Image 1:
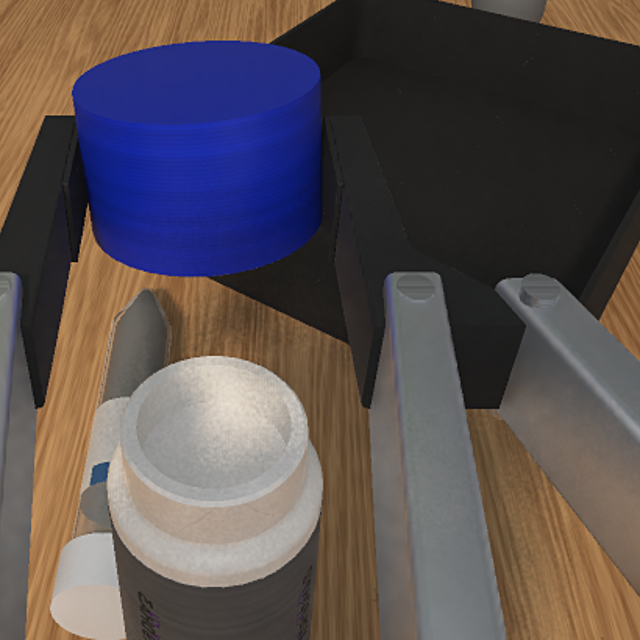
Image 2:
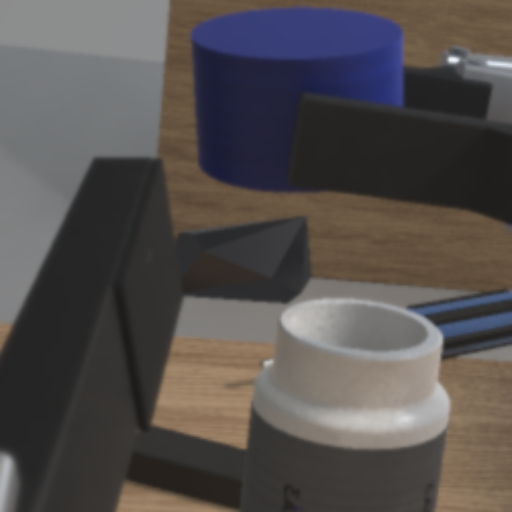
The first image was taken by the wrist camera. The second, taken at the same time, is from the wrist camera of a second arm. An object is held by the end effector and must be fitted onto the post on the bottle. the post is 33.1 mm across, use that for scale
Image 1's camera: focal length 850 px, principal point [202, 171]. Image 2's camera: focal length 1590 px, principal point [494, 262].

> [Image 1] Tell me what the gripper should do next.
Swing the object's upper end 3° right and 8° towards the camera, pivoting on its lower end. Move the object 15.6 mm towards the camera. Then slide it straight on.
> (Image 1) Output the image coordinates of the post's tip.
[213, 422]
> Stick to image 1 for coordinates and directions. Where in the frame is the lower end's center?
[207, 215]
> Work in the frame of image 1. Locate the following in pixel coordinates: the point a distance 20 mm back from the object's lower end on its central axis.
[197, 105]
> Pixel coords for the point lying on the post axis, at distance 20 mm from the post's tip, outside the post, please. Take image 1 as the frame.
[211, 339]
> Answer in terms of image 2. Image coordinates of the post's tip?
[360, 326]
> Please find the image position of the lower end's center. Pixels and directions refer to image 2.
[301, 159]
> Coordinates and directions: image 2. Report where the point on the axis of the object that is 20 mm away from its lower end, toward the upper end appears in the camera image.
[298, 56]
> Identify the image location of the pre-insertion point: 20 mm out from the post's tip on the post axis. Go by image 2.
[372, 230]
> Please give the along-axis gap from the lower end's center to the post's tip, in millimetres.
33.4 mm
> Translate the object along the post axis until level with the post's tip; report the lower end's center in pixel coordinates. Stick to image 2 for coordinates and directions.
[283, 323]
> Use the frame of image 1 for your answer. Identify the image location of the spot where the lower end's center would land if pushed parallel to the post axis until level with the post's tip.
[210, 357]
